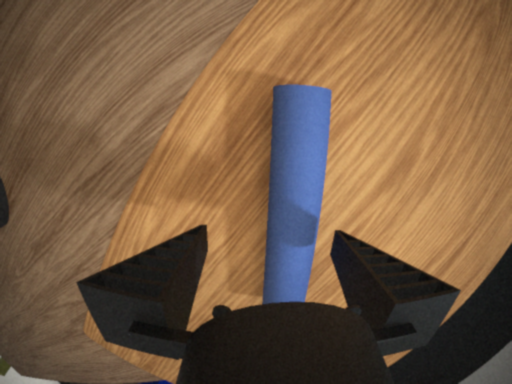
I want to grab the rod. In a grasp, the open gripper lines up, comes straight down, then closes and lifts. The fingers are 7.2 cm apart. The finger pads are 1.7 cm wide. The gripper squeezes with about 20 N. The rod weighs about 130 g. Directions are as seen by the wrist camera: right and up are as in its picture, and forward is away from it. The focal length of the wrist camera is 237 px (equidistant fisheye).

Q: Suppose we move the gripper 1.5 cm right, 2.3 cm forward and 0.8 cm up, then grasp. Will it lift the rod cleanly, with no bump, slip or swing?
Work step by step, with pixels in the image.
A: Open fingertips: (237, 219) and (342, 222)
Their height above the table: 1.3 cm
Way in: clear.
The fingers overlap it by 2.1 cm from their tips.
Width at the pads: 3.2 cm
Once gripped, the pads press on it head-on.
Weight: about 130 g
Center of mass: (293, 222), 0.2 cm horizontally from the middle of where it's gripped
The pads can hold that.
Answer: Yes.

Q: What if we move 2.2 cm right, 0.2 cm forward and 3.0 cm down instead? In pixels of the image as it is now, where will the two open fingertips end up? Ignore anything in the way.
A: (247, 286) and (360, 285)

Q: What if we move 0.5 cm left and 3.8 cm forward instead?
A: (210, 228) and (309, 232)

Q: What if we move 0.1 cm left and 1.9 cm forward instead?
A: (212, 232) and (322, 236)

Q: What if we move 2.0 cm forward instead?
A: (213, 231) and (323, 236)

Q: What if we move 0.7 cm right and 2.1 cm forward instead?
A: (223, 231) and (331, 235)

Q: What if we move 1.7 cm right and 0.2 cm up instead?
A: (237, 235) and (358, 238)
